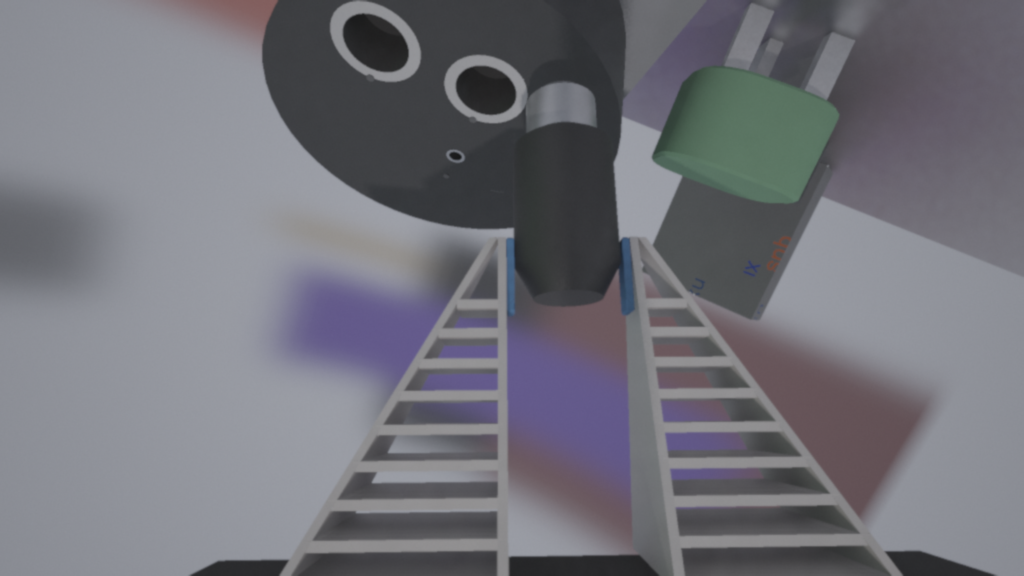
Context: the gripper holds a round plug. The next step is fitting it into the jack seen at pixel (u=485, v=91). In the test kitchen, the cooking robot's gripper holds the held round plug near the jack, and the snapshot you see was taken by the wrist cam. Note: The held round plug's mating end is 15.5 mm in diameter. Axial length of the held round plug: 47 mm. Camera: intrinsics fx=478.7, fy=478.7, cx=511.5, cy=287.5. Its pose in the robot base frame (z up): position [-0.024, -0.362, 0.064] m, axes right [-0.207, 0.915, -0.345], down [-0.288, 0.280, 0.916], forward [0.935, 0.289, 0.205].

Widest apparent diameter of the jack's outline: 63 px
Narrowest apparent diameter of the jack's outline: 48 px
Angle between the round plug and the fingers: 0.0°
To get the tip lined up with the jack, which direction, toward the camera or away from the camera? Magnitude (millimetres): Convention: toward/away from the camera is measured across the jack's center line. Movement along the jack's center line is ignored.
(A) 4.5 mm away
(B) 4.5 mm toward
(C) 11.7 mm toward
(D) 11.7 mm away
D
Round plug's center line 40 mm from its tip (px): (566, 264)
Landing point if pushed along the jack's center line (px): (563, 67)
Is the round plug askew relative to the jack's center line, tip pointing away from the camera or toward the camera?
Toward
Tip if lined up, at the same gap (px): (479, 119)
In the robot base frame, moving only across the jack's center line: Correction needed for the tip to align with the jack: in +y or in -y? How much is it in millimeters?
-y, 14.0 mm
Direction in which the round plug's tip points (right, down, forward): [-0.01, -0.97, 0.26]
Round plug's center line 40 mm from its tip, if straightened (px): (539, 248)
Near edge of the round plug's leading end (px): (565, 80)
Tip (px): (560, 96)
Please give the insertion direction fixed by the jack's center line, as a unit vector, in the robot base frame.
[0.63, 0.00, -0.78]
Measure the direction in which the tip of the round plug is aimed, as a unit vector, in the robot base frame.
[0.52, -0.20, -0.83]
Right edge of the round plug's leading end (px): (583, 98)
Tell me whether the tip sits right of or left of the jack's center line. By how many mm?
Right, 17.7 mm
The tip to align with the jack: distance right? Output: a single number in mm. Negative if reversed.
-17.7
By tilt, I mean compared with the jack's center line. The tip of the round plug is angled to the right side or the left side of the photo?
It is angled to the left side.
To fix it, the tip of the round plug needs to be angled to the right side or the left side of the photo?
It needs to be angled to the right side.
